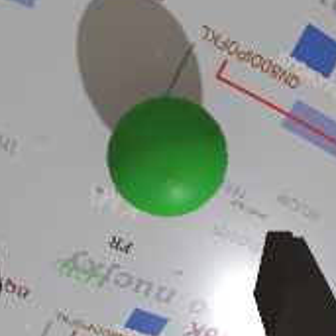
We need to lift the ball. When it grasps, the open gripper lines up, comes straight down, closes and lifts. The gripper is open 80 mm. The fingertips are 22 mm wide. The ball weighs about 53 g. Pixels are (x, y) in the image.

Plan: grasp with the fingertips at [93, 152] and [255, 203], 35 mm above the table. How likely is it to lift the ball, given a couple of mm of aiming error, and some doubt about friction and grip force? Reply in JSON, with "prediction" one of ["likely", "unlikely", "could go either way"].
{"prediction": "could go either way"}
